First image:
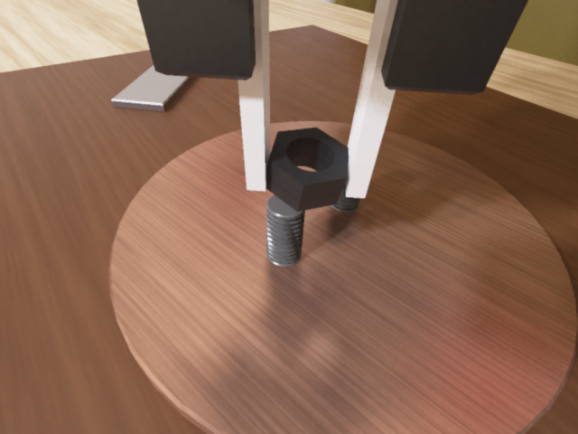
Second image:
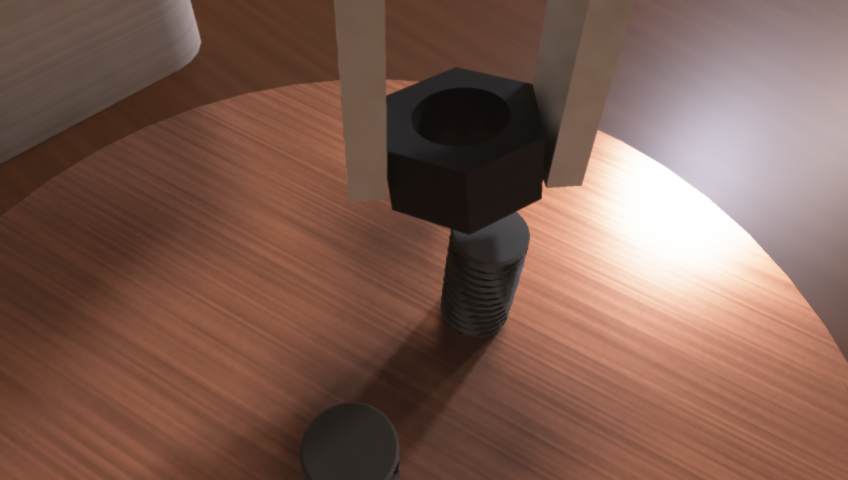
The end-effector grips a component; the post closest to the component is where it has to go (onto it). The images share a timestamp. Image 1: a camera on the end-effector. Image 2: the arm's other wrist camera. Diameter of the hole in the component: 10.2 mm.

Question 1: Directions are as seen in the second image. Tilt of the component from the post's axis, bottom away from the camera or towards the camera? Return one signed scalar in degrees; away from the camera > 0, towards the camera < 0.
-7

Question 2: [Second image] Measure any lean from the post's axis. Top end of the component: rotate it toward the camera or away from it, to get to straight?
Toward

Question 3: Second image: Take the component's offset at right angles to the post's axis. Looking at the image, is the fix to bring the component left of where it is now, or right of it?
The fix is to bring it right.

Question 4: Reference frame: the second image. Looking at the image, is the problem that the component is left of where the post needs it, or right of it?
It's left of it.

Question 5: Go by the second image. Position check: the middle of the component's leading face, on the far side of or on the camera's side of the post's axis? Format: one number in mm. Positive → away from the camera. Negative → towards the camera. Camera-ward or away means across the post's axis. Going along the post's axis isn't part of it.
0.5

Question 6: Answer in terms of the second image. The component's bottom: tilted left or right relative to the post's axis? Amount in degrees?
right, 9 degrees
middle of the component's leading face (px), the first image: x=303, y=182
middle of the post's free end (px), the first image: x=286, y=203
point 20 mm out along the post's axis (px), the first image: x=289, y=129
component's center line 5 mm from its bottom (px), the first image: x=307, y=166
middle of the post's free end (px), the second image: x=490, y=231
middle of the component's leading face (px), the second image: x=464, y=178
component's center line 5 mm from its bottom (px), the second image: x=462, y=142
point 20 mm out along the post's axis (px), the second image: x=516, y=109
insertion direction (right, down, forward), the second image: [-0.05, 0.58, 0.82]
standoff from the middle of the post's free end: 8.1 mm
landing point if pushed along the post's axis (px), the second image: x=457, y=221
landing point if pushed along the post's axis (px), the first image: x=301, y=209

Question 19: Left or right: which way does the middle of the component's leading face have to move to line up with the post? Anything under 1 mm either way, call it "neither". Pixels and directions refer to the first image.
left
